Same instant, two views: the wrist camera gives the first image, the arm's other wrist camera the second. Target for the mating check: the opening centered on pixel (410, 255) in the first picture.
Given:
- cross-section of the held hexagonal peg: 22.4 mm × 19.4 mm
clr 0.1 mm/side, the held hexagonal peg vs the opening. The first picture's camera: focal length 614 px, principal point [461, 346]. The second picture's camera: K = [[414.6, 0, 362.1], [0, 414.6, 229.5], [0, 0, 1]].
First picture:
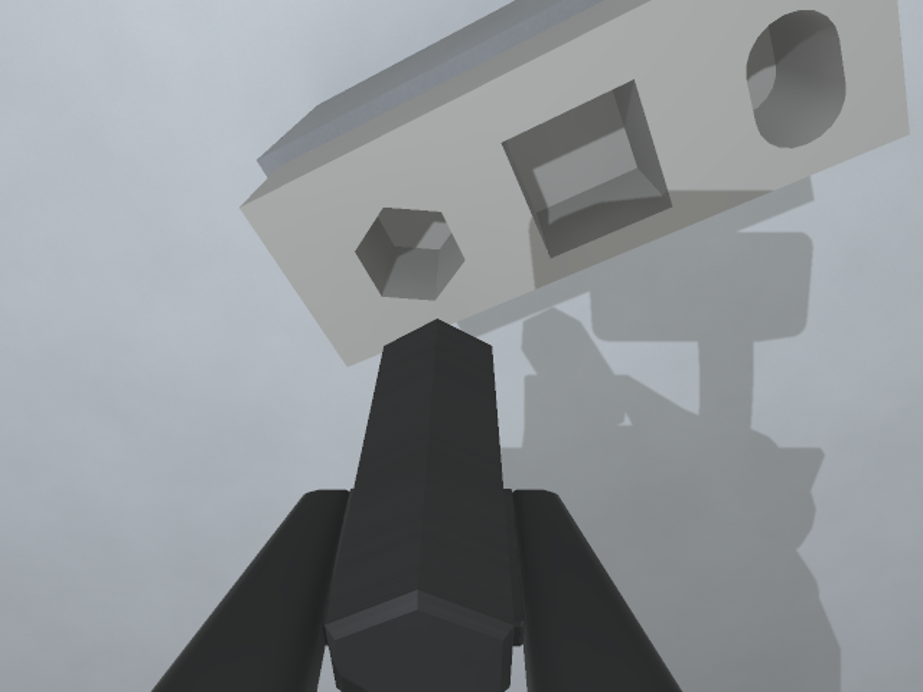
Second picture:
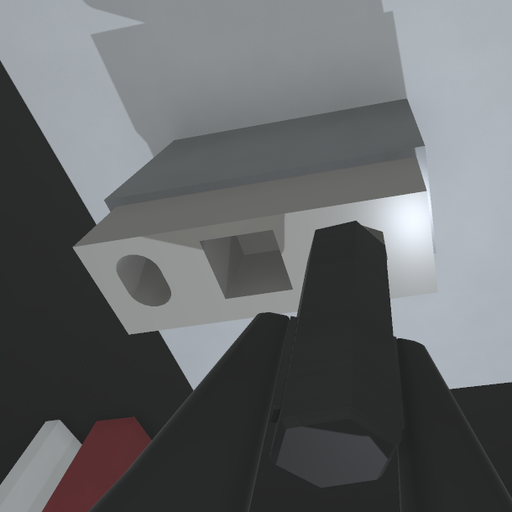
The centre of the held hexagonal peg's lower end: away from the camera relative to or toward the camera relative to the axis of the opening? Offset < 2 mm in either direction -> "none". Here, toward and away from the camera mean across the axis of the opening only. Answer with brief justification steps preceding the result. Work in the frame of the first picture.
The first picture: tip at [438, 368], opening at [410, 255]
The second picture: tip at [345, 252], opening at [356, 250]
Let g be the gap along the axis, d the offset away from the first picture's camera, and s the offset to the right in the first picture
s ≈ 8.0 mm
In the first picture it looks 19.2 mm out along the axis: 0.4 g + 0.92 d - 0.07 s = 19.2
In the second picture it looks 0.6 mm out along the axis: 0.56 g - 0.77 d - 0.3 s = 0.6
Solving: g = 21.8 mm, d = 12.0 mm
=> Away
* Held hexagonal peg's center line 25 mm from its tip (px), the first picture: [433, 459]
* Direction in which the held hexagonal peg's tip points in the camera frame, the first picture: [0.00, -0.52, 0.86]
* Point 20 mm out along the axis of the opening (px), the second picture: [355, 287]
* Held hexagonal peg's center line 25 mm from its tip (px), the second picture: [342, 314]
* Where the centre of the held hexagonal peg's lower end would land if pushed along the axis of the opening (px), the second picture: [348, 213]
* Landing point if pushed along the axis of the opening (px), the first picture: [442, 312]
